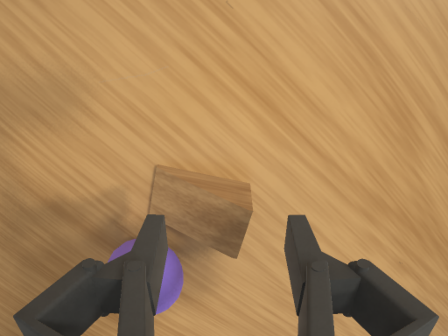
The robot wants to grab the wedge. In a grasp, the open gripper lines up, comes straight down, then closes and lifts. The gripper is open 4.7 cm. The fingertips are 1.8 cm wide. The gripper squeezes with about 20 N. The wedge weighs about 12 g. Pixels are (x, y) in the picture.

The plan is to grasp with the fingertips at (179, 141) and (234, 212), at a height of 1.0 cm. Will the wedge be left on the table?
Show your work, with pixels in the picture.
Way in: a finger hits the wedge at (243, 225).
Answer: Yes.
